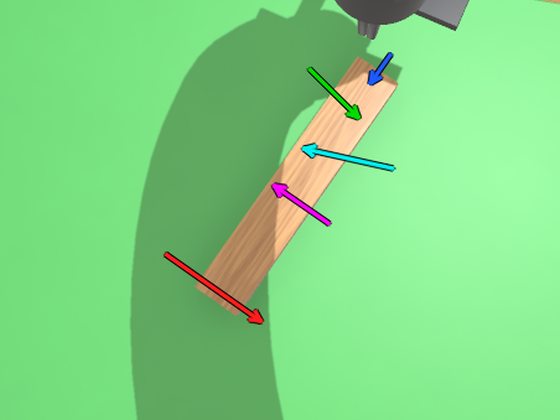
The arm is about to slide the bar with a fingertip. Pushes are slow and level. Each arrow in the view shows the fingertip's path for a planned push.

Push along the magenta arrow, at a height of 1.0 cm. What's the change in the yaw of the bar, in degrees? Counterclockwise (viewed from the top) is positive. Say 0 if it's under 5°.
-20

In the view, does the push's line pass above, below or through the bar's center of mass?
Below it

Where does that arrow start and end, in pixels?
From (328, 223) to (274, 185)
